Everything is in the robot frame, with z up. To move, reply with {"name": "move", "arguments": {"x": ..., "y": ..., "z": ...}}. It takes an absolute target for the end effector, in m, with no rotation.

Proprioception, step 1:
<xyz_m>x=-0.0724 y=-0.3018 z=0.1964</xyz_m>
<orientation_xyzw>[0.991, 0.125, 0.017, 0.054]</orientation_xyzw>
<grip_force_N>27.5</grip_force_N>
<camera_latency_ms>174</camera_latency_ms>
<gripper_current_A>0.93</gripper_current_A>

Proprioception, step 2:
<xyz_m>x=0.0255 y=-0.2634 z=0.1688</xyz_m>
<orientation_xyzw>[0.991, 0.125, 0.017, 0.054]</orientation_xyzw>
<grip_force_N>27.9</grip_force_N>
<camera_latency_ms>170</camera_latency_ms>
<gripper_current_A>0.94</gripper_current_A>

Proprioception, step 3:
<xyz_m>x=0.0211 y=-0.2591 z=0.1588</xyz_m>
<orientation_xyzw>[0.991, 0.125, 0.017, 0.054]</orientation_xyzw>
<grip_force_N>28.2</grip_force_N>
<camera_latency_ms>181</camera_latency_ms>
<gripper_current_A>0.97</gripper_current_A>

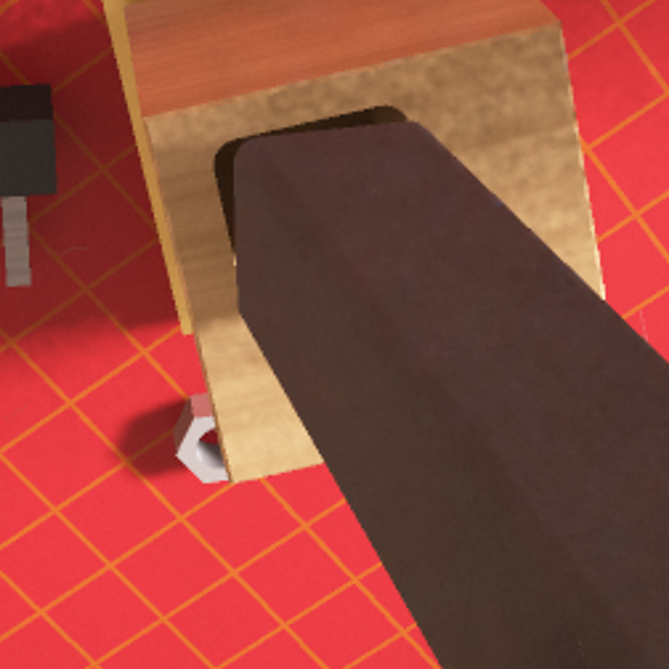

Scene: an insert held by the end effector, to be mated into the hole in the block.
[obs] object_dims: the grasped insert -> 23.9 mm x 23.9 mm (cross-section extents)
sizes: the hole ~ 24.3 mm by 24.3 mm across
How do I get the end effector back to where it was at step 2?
{"name": "move", "arguments": {"x": 0.0255, "y": -0.2634, "z": 0.1688}}
